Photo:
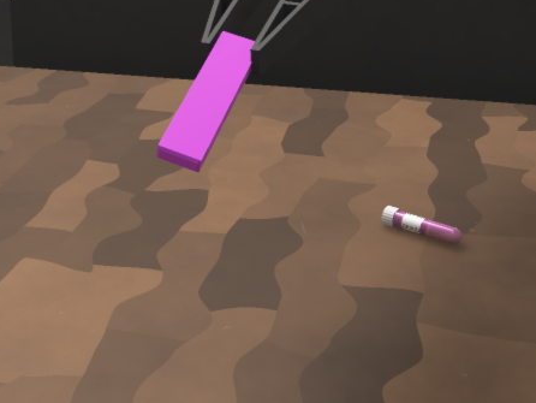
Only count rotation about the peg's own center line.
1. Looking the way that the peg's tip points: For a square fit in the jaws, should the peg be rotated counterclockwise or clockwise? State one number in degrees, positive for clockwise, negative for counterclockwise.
14
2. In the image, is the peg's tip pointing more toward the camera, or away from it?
toward
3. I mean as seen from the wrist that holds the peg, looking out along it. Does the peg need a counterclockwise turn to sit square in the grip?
no
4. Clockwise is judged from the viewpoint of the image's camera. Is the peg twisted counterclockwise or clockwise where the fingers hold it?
clockwise
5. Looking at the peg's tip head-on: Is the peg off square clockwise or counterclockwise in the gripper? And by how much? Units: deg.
clockwise, 14 degrees
